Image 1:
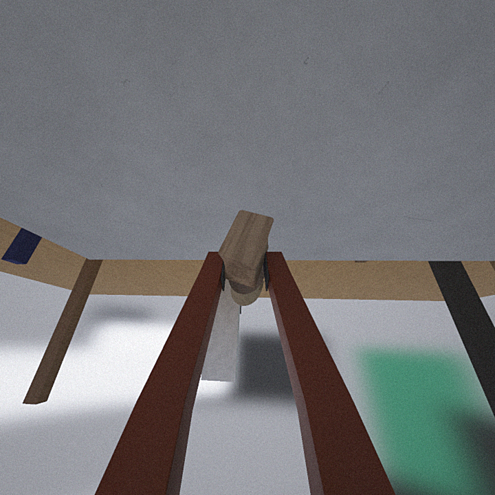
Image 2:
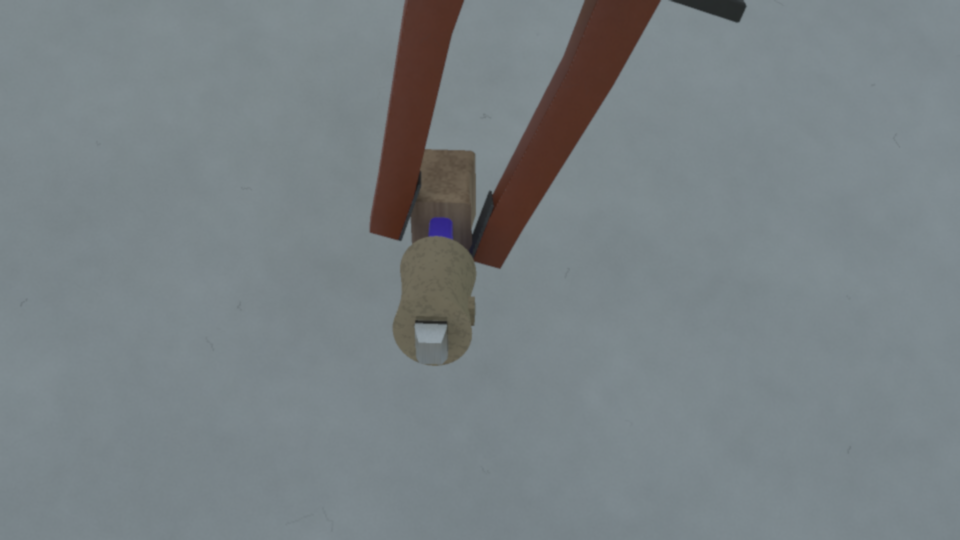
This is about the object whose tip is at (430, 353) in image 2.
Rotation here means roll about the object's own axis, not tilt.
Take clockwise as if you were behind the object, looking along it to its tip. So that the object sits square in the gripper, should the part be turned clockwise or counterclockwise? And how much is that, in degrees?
counterclockwise, 19 deg
